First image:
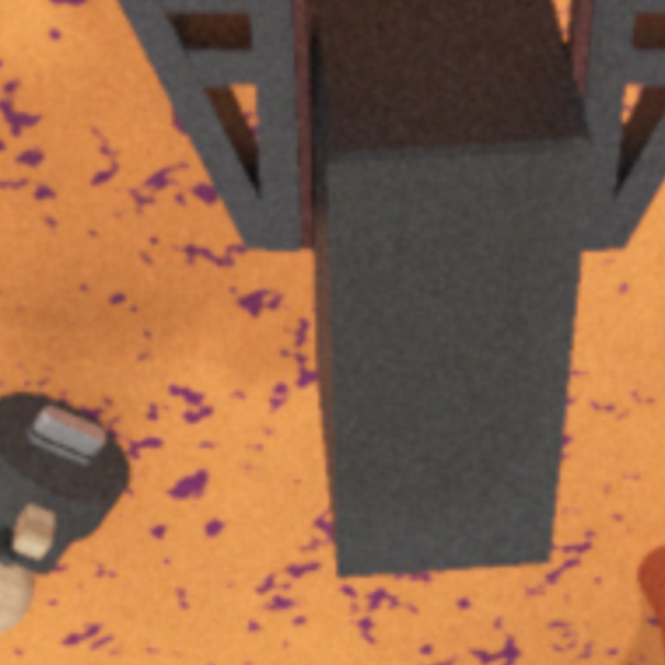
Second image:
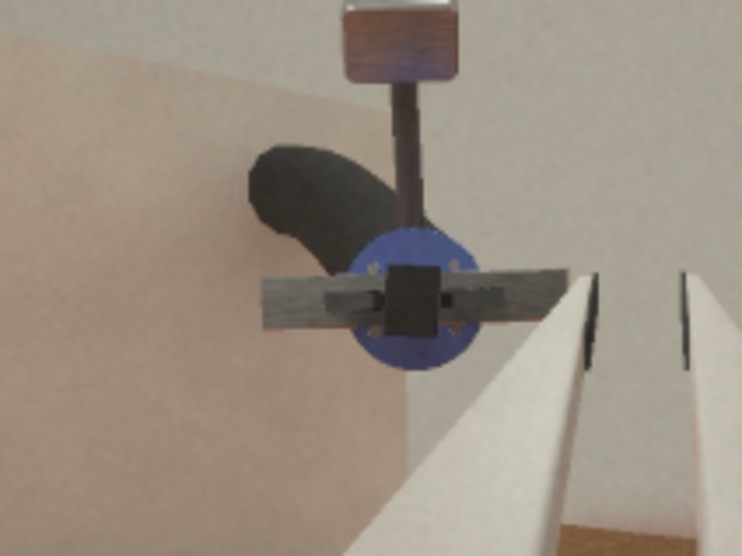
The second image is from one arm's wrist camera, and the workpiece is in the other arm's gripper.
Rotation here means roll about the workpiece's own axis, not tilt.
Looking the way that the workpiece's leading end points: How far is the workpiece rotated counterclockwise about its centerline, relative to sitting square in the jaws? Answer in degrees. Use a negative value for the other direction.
5
